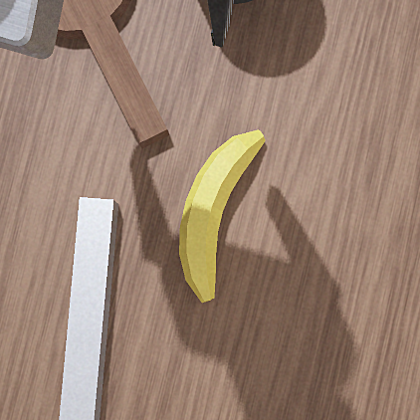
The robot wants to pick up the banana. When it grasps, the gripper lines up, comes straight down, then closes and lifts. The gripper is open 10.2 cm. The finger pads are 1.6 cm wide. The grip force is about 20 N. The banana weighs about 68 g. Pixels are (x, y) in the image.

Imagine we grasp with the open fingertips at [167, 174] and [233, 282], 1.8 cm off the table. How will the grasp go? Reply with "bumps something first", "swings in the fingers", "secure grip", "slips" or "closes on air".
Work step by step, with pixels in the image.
Way in: clear.
The fingers overlap it by 0.9 cm from their tips.
They meet a corner or a slope.
That's too steep for friction to hold.
Answer: slips
